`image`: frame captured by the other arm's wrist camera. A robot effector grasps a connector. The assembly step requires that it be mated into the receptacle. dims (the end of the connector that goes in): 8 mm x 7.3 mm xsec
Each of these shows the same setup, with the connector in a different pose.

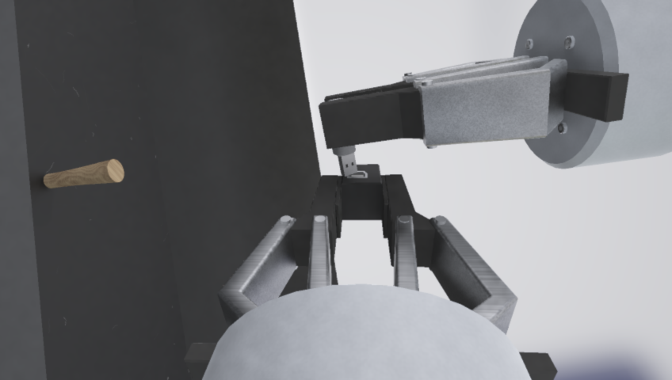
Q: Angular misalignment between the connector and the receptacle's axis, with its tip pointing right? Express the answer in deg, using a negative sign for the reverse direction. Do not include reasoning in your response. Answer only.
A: +8.2

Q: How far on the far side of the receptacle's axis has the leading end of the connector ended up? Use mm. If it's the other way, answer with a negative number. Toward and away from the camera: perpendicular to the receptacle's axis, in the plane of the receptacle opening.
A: +0.1

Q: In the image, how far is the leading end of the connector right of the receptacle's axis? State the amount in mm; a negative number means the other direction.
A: -5.0
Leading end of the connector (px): (348, 173)
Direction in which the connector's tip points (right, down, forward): [0.18, 0.91, 0.37]

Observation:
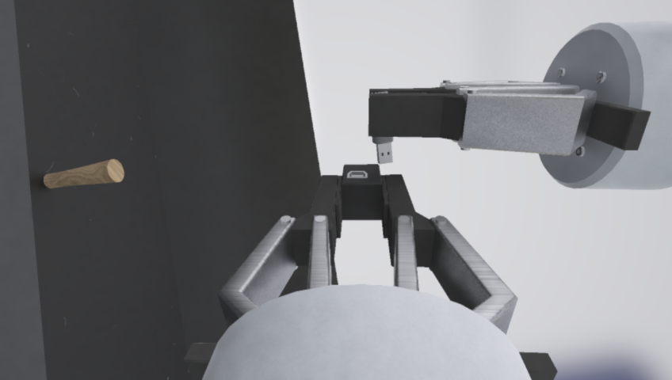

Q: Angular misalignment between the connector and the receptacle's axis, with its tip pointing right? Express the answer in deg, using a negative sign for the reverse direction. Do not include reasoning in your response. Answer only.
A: +5.5

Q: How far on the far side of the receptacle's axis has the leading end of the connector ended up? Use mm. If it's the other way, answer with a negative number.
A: +15.5

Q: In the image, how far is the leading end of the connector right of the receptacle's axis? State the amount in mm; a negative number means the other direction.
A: +15.4
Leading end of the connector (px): (384, 162)
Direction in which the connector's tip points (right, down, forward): [0.12, 0.96, 0.27]

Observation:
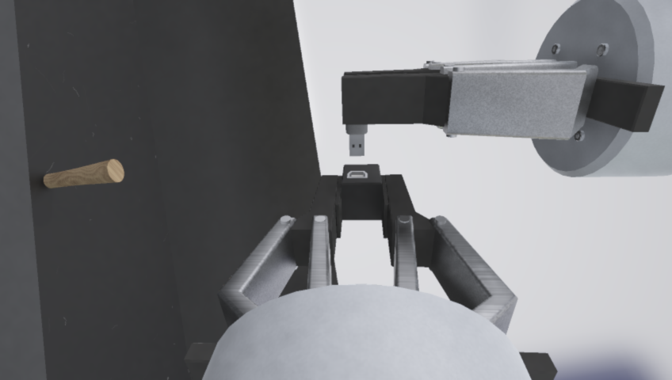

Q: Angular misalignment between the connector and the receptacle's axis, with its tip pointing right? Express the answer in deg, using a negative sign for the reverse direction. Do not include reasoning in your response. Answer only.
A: 0.0

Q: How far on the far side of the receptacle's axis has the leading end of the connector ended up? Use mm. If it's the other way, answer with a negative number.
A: 0.0

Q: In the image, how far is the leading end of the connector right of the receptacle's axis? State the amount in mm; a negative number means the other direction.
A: 0.0
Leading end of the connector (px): (357, 154)
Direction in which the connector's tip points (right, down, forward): [0.04, 0.92, 0.40]

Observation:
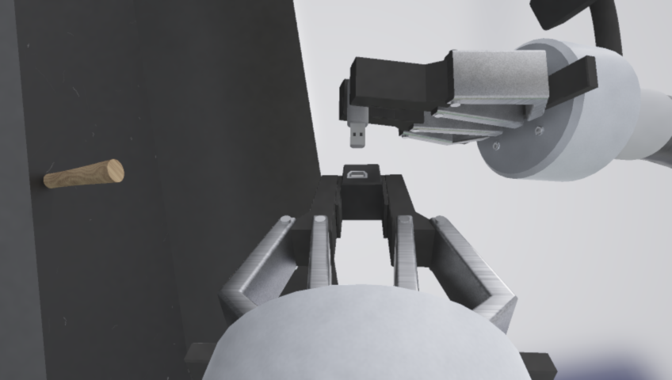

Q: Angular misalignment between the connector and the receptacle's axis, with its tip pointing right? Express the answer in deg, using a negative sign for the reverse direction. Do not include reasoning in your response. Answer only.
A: -1.1

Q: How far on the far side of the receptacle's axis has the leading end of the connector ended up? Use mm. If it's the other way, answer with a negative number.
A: -0.1

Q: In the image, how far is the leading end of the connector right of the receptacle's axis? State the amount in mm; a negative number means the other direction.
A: +0.3
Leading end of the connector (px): (357, 146)
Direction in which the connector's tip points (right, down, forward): [-0.02, 0.99, -0.14]

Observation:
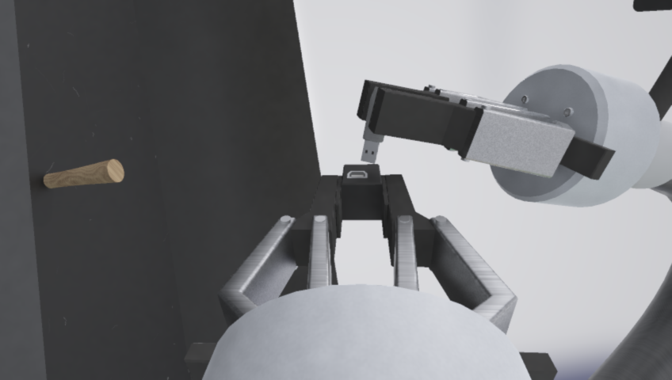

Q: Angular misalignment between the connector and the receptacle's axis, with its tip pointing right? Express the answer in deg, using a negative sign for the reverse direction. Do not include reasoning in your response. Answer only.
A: -11.8

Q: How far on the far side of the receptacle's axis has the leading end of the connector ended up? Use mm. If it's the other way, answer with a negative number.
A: +6.3

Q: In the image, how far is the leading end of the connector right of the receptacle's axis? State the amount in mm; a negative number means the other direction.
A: +6.2
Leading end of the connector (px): (368, 161)
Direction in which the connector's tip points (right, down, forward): [-0.18, 0.95, 0.26]

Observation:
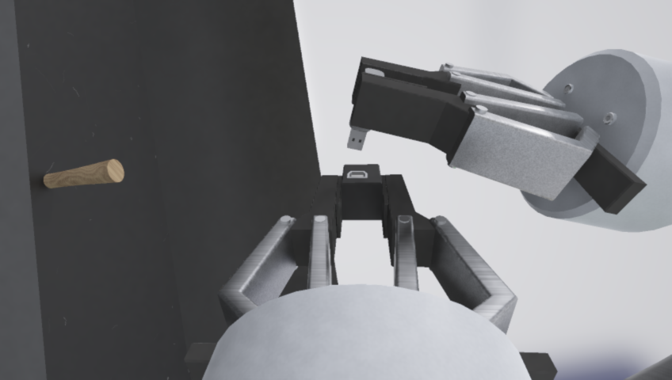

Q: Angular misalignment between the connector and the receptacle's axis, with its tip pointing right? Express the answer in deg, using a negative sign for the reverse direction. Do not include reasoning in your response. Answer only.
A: -14.4

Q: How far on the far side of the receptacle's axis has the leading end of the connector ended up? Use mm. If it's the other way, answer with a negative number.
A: 0.0

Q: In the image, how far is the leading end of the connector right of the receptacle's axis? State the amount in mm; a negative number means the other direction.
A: -1.4
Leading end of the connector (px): (354, 146)
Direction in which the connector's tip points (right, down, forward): [-0.20, 0.77, 0.60]

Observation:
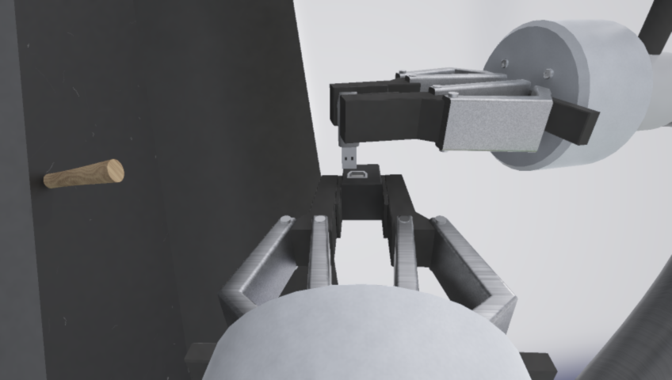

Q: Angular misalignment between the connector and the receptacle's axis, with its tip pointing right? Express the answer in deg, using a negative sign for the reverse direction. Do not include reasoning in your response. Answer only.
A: -0.4

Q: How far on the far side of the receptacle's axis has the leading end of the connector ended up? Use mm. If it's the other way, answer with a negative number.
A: +1.0

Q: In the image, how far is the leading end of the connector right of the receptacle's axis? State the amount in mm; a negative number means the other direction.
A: -4.4
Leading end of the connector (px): (349, 167)
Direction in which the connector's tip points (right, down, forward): [0.02, 0.96, 0.27]

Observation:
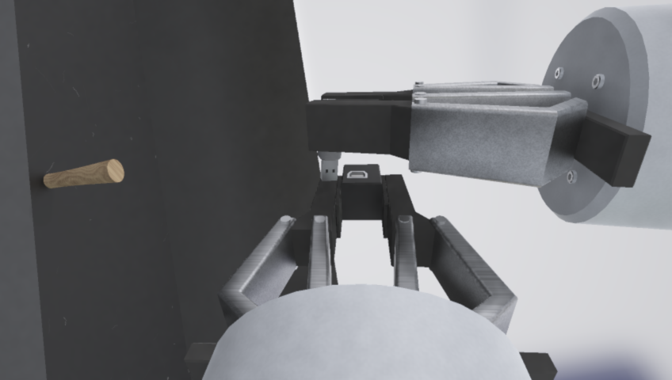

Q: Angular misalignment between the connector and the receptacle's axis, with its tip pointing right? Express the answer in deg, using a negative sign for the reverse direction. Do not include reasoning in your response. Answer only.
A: -5.3

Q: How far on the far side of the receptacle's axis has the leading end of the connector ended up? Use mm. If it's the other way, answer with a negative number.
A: -9.2

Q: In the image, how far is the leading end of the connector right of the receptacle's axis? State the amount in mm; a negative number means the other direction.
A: -15.7
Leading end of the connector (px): (328, 178)
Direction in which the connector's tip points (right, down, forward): [-0.06, 0.90, 0.43]
